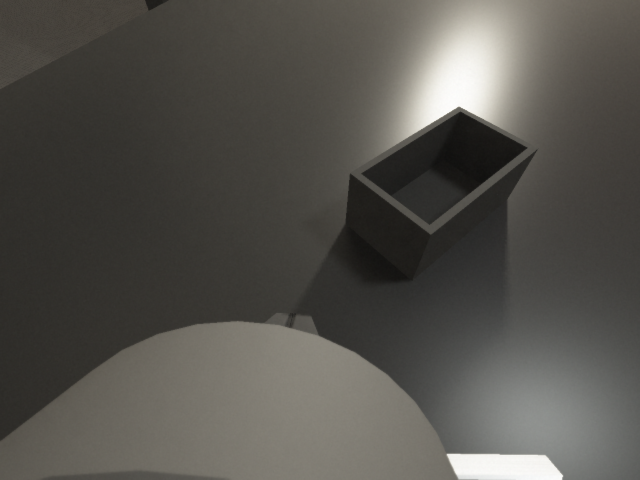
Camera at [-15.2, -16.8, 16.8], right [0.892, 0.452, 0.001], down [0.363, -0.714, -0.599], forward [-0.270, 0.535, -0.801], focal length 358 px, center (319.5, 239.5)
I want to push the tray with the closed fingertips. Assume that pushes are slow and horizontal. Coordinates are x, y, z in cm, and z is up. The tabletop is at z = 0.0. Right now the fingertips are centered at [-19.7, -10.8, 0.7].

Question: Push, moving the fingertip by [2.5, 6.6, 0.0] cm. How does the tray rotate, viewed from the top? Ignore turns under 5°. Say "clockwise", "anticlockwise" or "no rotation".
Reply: no rotation

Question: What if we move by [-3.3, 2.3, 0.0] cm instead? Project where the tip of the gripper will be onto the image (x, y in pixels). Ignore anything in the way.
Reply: [260, 256]

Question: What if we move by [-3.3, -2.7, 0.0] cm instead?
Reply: [203, 334]
